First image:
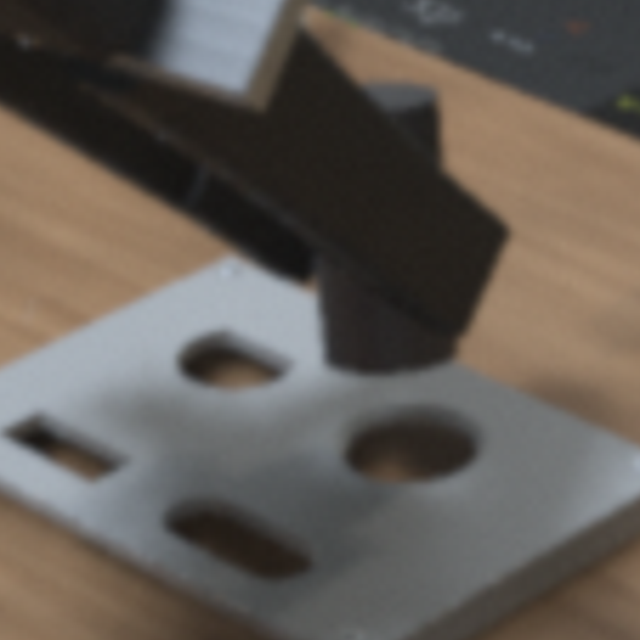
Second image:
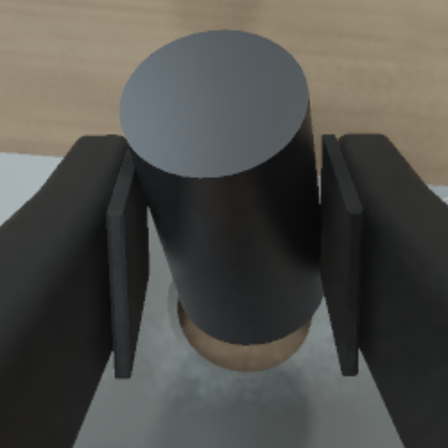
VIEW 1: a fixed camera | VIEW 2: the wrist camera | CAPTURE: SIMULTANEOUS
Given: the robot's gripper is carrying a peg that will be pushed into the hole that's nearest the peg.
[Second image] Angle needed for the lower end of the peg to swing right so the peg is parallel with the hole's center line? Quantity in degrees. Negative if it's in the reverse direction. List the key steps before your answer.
Lower end at [252, 278]
30 mm back along its center line: [230, 180]
If it were straight, that would be at [267, 202]
The difference has a component of 40.7 px left
At about 6.43 px/mm, that's 40.7 / 6.43 = 6.3 mm
Its top leans asin(6.3 / 30) = 12° that way, so its lower end points right
So: -12

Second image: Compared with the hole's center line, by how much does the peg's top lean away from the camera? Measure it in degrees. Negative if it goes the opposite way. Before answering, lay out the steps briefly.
Lower end at [252, 278]
30 mm back along its center line: [230, 180]
If it were straight, that would be at [267, 202]
The difference has a component of 17.0 px away from the camera
At about 5.69 px/mm, that's 17.0 / 5.69 = 3.0 mm
Its top leans asin(3.0 / 30) = 6° that way, so its lower end points towards the camera
So: 6

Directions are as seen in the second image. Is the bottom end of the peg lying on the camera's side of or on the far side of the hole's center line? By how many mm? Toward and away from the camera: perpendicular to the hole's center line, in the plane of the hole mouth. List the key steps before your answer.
The second image: lower end at [252, 278], hole at [246, 303]
The first image: lower end at [391, 355], hole at [409, 442]
Let g be the gap along the axis, d the offset away from the second image's camera, and s the offset to the right in the second image
s ≈ 0.2 mm
In the second image it looks 4.7 mm out along the axis: 0.37 g + 0.93 d = 4.7
In the first image it looks 16.9 mm out along the axis: 0.86 g + 0.3 d - 0.41 s = 16.9
Solving: g = 20.9 mm, d = -3.3 mm
So: camera's side, 3.3 mm
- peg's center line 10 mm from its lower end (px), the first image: [387, 304]
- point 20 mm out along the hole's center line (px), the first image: [405, 353]
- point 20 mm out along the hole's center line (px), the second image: [254, 263]
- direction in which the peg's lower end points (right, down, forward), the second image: [0.10, 0.53, 0.84]
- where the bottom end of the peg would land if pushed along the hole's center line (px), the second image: [243, 319]
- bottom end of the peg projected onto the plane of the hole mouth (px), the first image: [396, 448]

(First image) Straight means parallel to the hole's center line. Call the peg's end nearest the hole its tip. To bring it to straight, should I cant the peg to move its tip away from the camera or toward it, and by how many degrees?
Tip away from the camera, 13°

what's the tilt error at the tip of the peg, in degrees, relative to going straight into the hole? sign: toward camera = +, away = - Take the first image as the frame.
+13°
